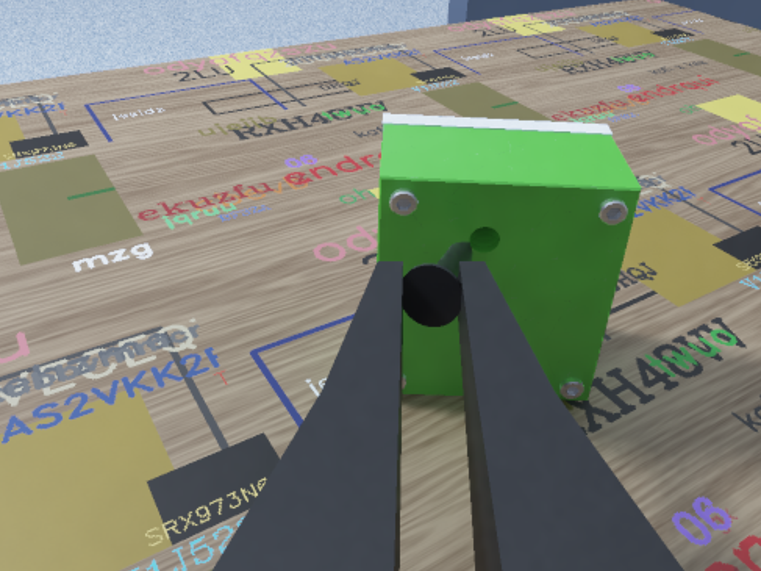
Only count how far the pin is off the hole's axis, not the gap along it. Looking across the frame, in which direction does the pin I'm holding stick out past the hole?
To the left.
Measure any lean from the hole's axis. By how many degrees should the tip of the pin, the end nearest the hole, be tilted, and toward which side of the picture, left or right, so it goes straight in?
14° to the left
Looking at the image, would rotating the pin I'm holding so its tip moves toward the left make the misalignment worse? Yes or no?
No
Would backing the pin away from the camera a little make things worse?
No
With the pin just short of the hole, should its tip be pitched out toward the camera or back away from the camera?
Out toward the camera
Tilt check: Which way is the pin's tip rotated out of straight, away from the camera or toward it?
The tip is rotated 17° away from the camera.
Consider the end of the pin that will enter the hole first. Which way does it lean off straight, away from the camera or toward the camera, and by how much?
Away from the camera, 17°
